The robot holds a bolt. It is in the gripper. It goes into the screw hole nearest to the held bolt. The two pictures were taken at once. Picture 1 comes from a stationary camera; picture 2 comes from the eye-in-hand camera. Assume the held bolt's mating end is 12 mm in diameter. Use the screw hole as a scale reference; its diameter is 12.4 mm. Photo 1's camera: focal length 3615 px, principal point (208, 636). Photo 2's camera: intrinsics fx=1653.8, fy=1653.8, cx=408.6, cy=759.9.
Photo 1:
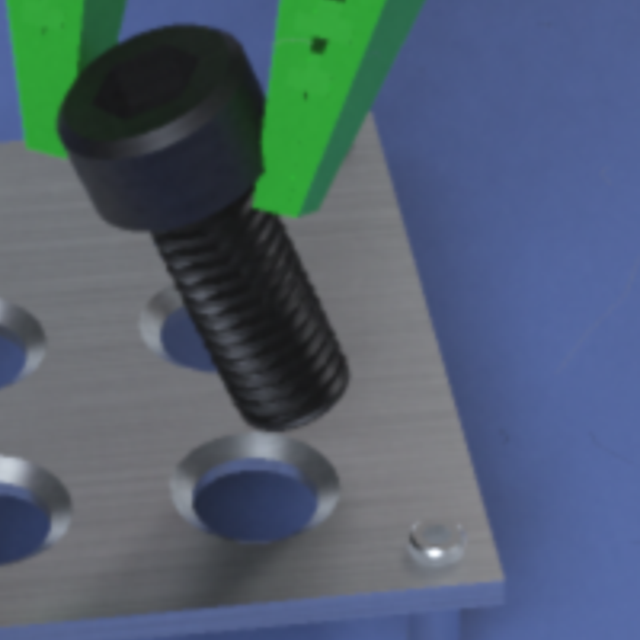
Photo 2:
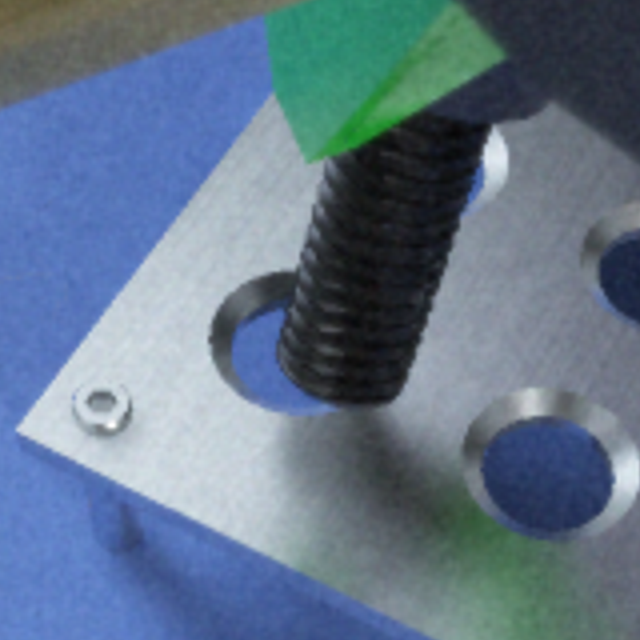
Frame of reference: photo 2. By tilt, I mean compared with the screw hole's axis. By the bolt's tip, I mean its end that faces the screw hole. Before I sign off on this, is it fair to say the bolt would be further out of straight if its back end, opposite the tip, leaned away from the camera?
Yes
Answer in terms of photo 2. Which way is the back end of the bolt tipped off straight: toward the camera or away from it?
The back end is tipped away from the camera.
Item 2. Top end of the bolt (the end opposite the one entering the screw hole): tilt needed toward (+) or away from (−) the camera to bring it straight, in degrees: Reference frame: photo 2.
18°
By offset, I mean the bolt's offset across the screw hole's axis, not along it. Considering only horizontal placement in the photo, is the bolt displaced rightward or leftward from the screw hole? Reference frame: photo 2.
It's displaced rightward.
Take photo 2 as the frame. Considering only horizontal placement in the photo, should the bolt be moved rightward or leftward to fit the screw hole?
It should be moved leftward.
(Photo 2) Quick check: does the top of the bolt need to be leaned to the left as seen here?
Yes.
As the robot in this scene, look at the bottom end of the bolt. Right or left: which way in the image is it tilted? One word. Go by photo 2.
left
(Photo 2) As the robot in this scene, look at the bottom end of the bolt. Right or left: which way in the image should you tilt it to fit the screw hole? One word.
right
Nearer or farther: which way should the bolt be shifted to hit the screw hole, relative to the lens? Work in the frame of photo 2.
Farther
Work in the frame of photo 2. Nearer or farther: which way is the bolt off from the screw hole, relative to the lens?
Nearer
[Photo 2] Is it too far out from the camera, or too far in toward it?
Too far in toward the camera, 7.2 mm.
